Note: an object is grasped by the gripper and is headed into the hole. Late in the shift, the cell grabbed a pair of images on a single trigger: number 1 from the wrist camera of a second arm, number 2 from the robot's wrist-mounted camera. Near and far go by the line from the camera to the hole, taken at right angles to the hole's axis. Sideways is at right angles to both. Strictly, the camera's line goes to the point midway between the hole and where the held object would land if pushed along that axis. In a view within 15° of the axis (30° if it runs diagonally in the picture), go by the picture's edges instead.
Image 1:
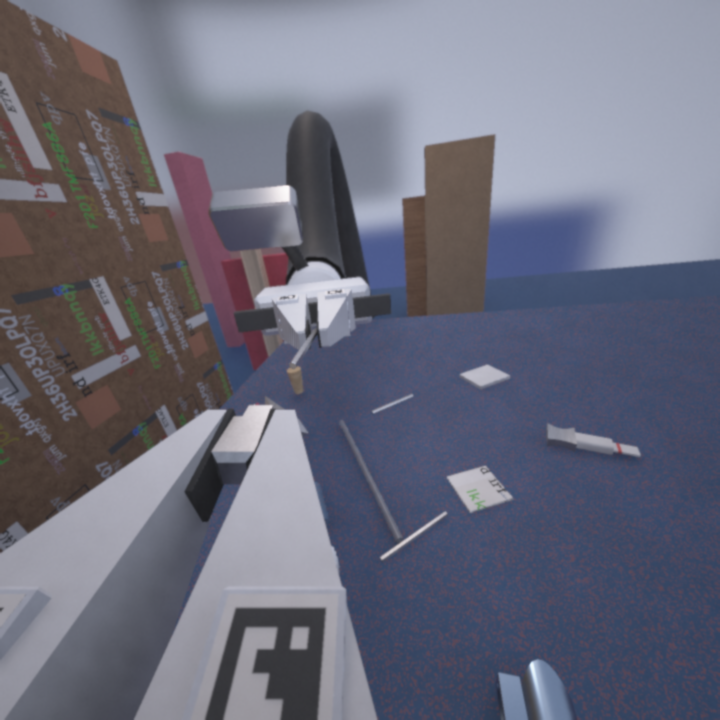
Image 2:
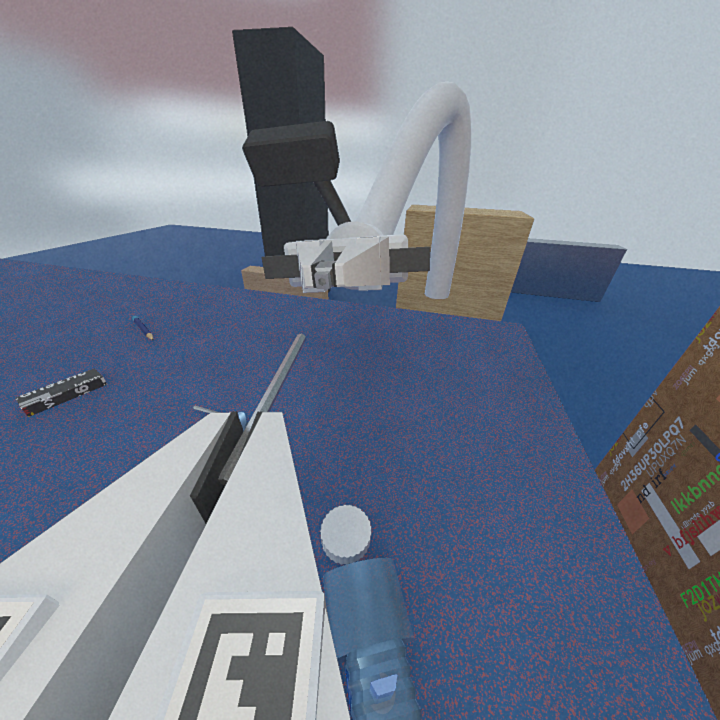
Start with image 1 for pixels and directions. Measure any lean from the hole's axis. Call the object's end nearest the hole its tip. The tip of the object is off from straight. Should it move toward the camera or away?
away

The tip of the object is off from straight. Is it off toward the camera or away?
toward

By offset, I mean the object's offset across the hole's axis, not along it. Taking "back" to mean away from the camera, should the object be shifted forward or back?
forward

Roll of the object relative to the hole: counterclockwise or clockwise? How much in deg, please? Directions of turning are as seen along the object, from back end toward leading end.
clockwise, 13°

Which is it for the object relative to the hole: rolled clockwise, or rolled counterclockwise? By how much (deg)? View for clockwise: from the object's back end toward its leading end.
clockwise, 13°

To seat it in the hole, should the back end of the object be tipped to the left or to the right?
left

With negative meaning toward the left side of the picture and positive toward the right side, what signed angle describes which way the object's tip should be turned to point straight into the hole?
+4°
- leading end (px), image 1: (292, 365)
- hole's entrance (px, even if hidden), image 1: (262, 416)
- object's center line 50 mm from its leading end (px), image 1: (311, 337)
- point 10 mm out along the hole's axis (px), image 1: (271, 399)
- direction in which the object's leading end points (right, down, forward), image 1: [-0.03, 0.35, -0.93]
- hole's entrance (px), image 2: (322, 281)
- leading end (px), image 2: (301, 337)
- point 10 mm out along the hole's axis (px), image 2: (317, 287)
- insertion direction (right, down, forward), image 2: [0.11, -0.55, 0.83]
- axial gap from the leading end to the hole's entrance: 51 mm
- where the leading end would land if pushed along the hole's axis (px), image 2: (326, 294)
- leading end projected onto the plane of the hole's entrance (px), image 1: (261, 434)

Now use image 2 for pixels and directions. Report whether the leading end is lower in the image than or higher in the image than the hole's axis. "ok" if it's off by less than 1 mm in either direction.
lower

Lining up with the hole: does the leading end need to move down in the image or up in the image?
up
